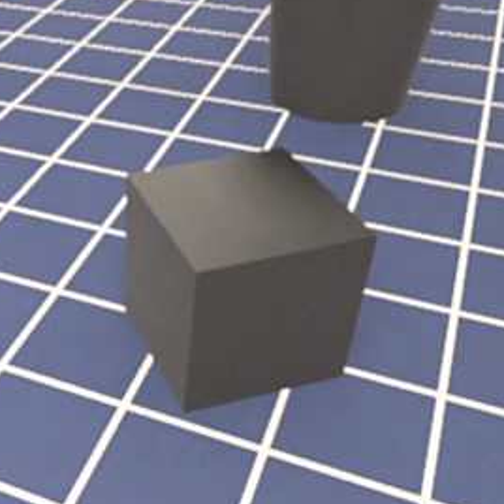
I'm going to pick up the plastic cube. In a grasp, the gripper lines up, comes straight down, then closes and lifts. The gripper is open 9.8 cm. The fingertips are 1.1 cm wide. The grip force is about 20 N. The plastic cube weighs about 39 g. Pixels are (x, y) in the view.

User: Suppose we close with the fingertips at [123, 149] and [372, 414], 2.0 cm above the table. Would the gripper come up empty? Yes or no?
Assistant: No
